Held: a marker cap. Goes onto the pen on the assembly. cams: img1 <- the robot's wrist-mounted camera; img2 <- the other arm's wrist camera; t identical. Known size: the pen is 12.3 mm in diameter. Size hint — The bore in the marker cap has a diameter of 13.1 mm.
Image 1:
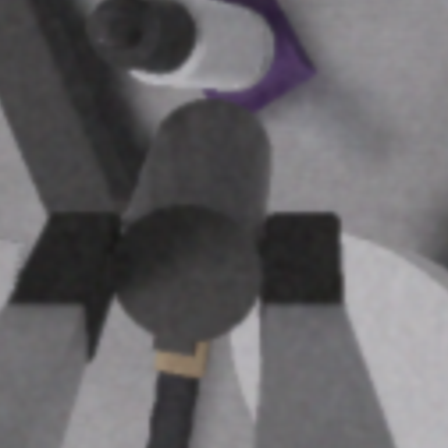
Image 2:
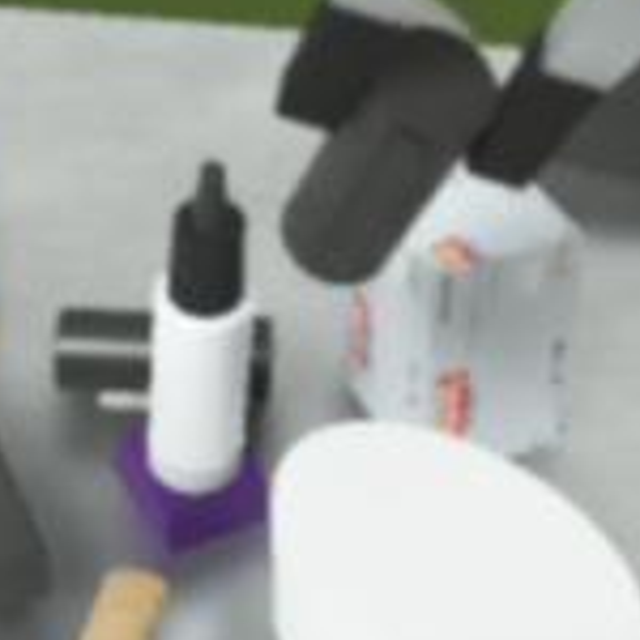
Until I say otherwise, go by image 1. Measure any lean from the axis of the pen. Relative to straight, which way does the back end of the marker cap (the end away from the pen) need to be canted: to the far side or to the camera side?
Far side

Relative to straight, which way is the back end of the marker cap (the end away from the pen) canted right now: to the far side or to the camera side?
Camera side

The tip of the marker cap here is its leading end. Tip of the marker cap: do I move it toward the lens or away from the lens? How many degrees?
Toward the lens, 15°

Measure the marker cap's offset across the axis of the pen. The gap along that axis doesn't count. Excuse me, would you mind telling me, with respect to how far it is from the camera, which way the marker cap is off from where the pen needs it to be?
Too near the camera

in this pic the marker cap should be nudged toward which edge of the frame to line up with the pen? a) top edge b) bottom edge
a

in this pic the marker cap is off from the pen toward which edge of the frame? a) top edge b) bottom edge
b

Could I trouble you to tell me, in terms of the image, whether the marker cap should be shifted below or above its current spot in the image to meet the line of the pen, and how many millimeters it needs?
Above, 16.6 mm

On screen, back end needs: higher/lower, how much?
Higher, 16°

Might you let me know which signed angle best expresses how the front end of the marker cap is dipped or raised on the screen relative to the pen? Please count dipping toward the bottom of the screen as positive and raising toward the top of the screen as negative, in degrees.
-16°

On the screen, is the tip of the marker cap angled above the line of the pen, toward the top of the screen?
Yes
